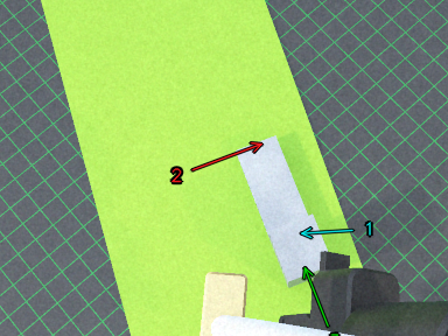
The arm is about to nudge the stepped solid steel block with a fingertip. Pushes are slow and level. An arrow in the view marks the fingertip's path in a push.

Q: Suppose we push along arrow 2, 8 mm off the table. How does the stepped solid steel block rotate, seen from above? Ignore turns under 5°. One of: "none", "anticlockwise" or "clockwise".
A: clockwise
